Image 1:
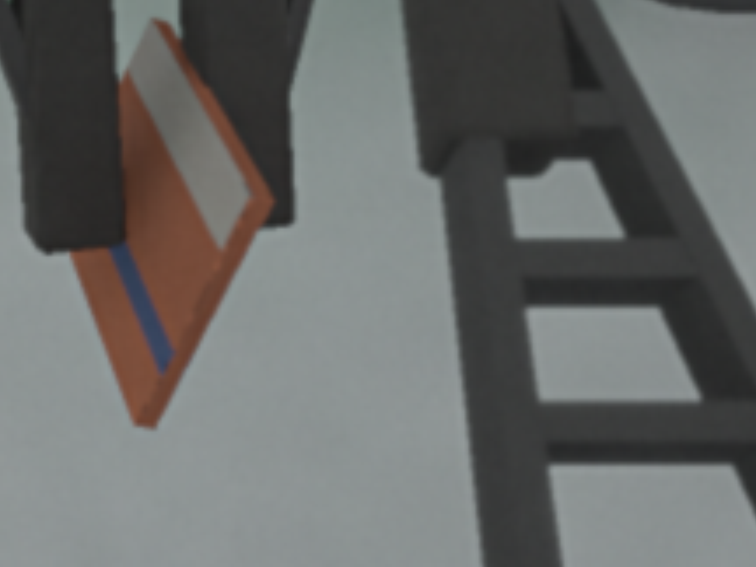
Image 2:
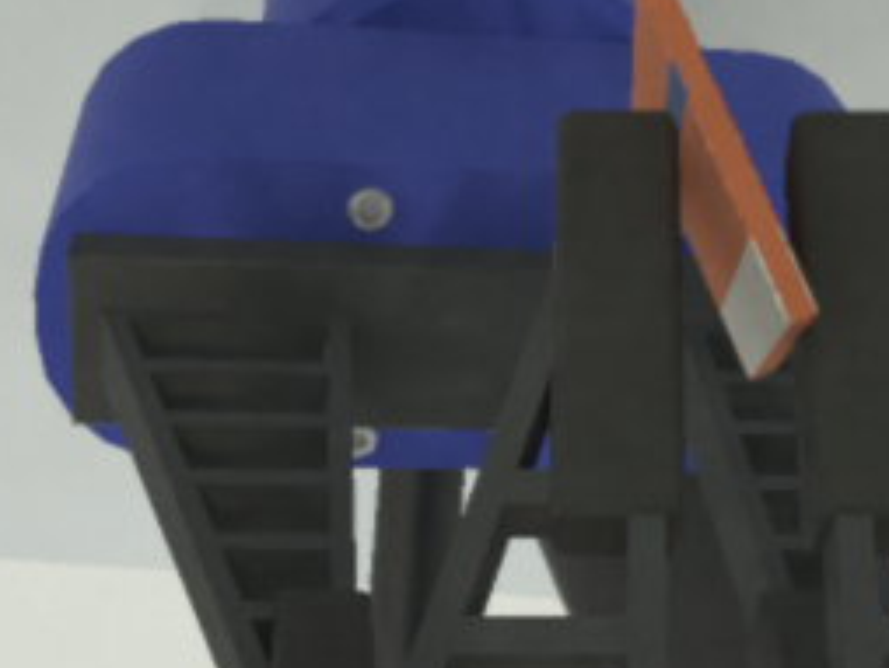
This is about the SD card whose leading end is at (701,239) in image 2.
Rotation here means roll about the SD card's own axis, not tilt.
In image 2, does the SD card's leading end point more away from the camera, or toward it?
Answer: away

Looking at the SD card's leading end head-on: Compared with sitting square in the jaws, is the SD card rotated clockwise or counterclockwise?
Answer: clockwise

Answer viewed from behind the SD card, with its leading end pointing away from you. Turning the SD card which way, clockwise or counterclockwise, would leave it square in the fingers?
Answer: clockwise
